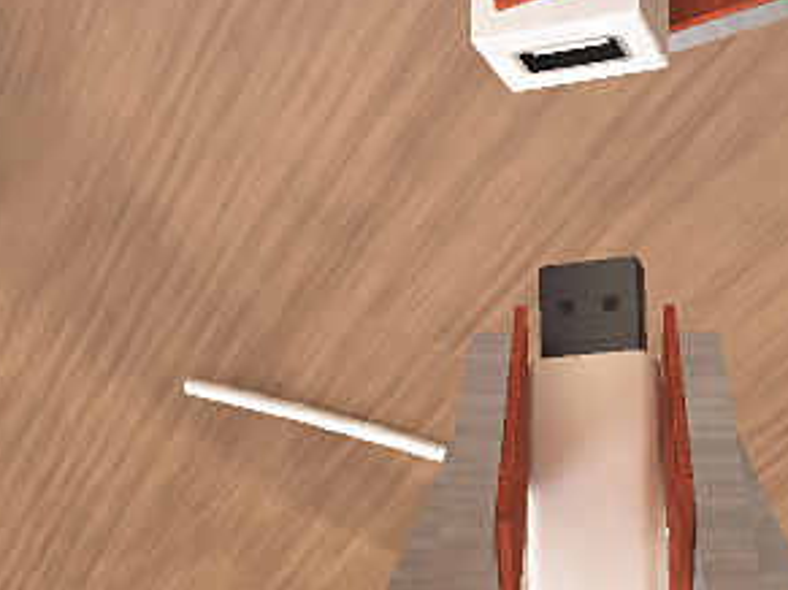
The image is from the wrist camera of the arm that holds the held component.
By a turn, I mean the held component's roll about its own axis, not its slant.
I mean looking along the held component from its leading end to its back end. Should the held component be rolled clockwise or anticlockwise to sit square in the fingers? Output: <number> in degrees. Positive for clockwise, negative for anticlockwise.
-13

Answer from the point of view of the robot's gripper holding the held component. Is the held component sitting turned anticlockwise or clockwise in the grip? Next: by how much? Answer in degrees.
Anticlockwise, 13°
